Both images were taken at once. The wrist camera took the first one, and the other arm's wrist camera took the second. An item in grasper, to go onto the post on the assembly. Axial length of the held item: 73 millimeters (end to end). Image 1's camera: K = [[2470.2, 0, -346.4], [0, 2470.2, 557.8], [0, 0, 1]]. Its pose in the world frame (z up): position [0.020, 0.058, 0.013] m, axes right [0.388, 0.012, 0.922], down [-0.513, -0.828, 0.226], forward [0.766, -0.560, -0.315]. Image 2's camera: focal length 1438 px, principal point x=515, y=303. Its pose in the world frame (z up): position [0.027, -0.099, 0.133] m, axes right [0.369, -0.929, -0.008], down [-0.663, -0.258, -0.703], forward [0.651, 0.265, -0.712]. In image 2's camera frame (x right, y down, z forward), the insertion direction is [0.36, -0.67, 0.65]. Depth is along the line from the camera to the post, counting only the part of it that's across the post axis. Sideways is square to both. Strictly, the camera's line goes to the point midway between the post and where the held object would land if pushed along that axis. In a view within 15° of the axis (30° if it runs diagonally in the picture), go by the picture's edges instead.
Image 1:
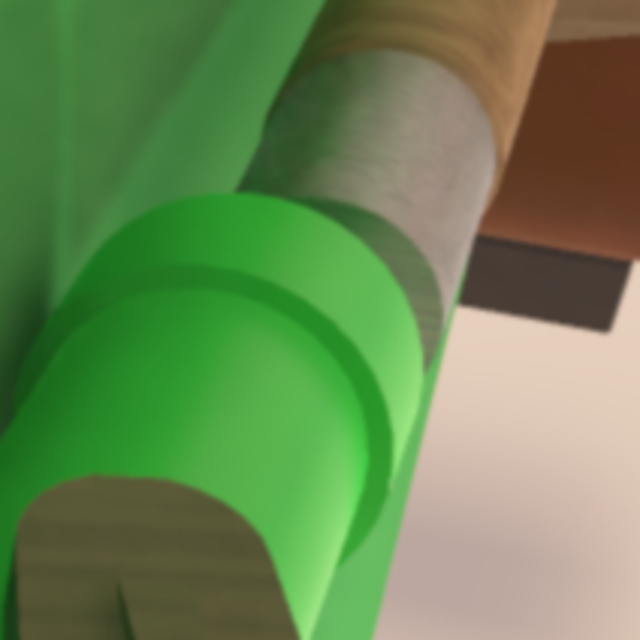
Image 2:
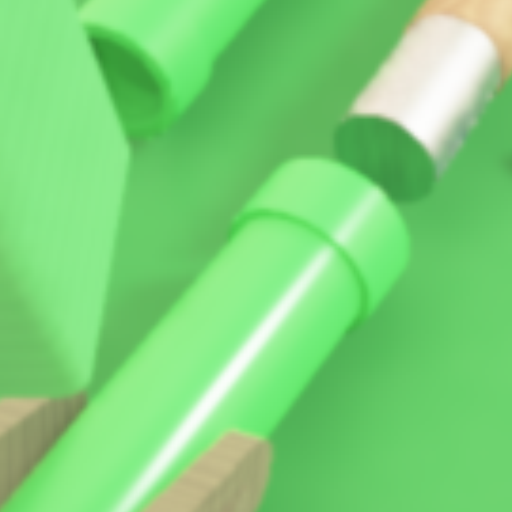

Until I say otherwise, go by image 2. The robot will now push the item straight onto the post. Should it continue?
No. Swing the item's tail end 3° to the right, pivoting on its leading end. Move the item 3.5 mm toward the viewer. Then guide it straight on.
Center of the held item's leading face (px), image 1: x=237, y=360
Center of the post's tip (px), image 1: x=314, y=311
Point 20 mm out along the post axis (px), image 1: x=252, y=460
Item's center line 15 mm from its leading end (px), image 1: x=185, y=466
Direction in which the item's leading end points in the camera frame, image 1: [0.39, -0.47, 0.79]
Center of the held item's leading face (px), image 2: x=339, y=221
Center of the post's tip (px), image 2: x=384, y=159
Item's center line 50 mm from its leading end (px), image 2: x=136, y=477
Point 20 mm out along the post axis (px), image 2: x=323, y=247
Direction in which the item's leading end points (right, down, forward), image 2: [0.41, -0.65, 0.64]
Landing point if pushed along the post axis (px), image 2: x=374, y=171
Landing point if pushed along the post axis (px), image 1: x=274, y=278
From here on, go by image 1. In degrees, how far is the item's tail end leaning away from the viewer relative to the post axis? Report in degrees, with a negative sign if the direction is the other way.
-3
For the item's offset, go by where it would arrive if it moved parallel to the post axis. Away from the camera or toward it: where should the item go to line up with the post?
Away from it
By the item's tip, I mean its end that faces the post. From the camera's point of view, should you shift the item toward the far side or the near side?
The far side
